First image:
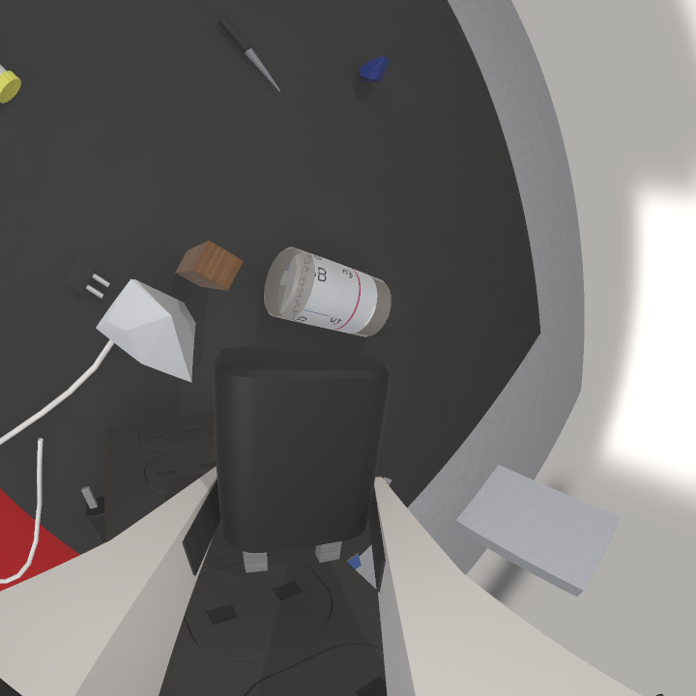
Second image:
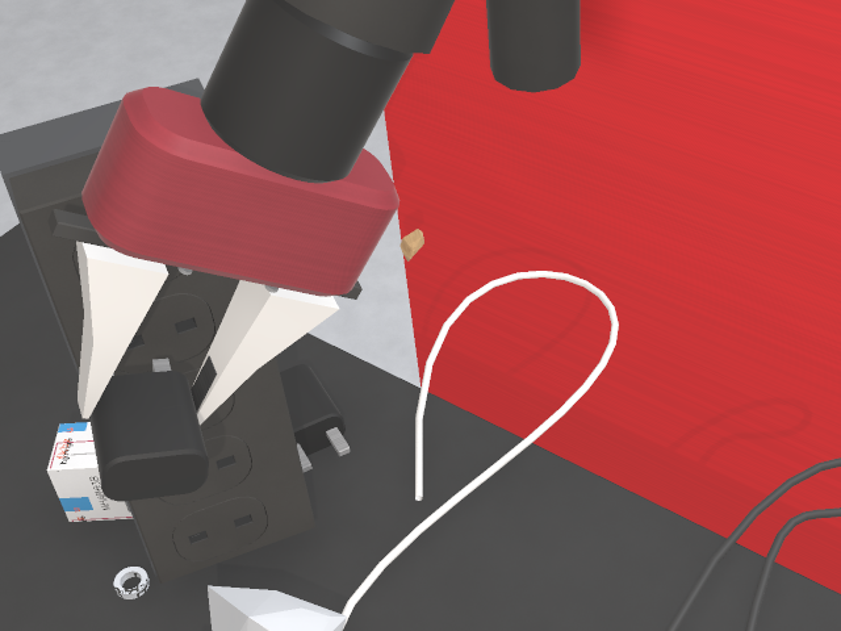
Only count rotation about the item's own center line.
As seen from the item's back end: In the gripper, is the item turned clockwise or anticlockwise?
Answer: Anticlockwise

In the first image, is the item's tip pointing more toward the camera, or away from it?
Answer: Away

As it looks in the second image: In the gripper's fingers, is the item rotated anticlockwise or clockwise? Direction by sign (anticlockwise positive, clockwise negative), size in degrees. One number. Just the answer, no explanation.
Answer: 21
